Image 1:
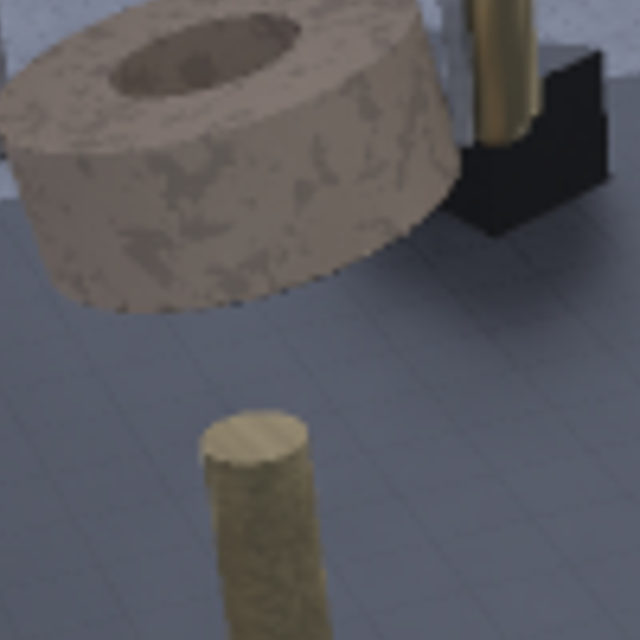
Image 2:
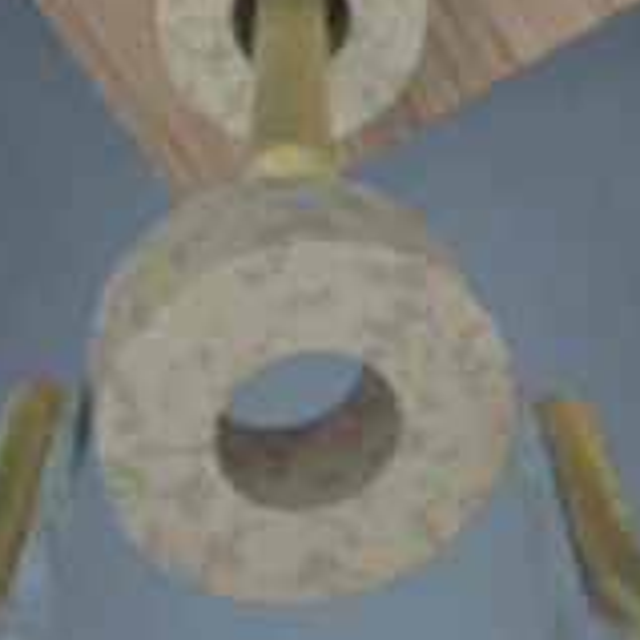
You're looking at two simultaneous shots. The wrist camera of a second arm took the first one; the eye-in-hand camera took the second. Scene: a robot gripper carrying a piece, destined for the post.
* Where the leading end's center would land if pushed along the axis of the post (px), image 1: [275, 383]
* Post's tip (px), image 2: [290, 188]
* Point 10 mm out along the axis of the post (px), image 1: [238, 314]
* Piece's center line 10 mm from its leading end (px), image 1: [214, 86]
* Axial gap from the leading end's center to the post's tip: 14 mm
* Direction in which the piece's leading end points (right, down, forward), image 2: [-0.13, -0.49, 0.86]
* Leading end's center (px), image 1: [253, 213]
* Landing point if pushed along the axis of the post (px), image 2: [282, 278]
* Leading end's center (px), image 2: [281, 353]
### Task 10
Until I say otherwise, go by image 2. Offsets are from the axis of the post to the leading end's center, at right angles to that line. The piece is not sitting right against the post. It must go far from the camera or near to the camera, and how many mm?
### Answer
Near to the camera, by 9 mm.
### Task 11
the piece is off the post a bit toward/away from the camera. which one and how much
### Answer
away, 9 mm
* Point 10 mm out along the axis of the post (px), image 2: [289, 236]
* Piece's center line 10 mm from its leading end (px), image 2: [302, 417]
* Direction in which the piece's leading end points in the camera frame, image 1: [0.22, 0.78, 0.58]
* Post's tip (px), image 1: [254, 437]
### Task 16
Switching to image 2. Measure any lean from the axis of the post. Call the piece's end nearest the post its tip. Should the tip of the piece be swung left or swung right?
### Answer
It should be swung right.
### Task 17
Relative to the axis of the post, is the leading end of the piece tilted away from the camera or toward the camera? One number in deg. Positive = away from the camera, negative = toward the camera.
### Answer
0
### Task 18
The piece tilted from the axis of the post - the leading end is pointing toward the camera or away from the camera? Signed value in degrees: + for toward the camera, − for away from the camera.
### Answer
0
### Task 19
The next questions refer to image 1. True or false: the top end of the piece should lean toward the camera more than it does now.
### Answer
True
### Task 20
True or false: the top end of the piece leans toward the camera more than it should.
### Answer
False
